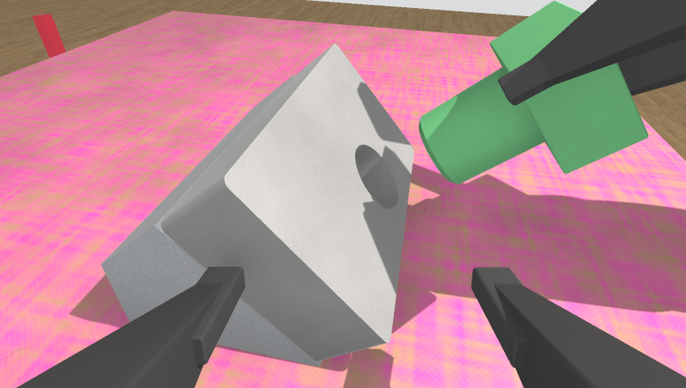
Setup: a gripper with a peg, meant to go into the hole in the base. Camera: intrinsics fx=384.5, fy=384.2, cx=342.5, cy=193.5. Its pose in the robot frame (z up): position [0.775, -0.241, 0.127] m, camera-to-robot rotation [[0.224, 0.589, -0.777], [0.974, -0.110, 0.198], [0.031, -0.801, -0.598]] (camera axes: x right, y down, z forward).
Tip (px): [436, 152]
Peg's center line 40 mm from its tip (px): [540, 95]
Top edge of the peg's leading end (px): [420, 123]
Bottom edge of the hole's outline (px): [394, 207]
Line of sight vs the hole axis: 66 deg
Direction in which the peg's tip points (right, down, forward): [-0.78, 0.44, 0.45]
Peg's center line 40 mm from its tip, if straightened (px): [541, 96]
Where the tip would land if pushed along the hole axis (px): [380, 182]
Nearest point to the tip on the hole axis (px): [433, 146]
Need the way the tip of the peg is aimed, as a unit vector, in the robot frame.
[-0.27, -0.72, -0.65]
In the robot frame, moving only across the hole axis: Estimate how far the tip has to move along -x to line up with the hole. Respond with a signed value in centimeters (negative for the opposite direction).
0.20
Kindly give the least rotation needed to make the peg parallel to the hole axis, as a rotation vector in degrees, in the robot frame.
[1, 2, -3]
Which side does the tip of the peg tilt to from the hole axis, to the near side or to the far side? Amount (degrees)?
Near side, 3 deg
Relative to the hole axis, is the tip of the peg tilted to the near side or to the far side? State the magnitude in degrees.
Near side, 3 deg
